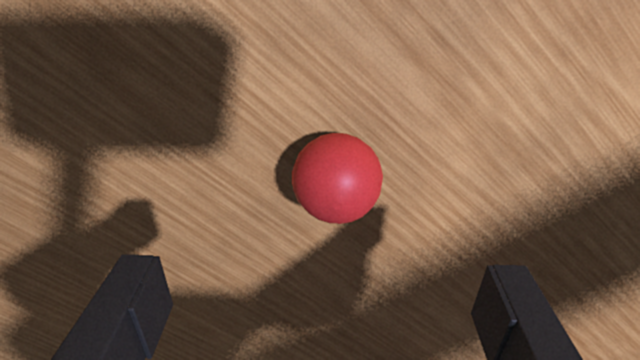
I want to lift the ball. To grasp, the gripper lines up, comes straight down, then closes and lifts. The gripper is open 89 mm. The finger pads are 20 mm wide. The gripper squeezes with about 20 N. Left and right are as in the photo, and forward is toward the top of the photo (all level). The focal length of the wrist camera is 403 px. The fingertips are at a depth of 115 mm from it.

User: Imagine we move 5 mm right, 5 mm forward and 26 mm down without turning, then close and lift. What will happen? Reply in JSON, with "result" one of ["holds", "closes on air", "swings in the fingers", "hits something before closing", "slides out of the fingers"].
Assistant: {"result": "closes on air"}

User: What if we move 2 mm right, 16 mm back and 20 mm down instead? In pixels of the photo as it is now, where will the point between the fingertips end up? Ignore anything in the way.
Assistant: (328, 273)

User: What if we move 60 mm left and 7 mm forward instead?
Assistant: (107, 263)

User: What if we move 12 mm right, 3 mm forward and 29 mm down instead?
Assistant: (359, 214)

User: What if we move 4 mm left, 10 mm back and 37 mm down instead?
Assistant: (313, 226)

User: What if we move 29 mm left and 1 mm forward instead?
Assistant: (222, 281)

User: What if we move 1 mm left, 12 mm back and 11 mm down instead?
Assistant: (318, 283)

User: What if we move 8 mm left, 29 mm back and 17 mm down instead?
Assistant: (300, 302)

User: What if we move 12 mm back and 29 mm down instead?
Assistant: (323, 246)
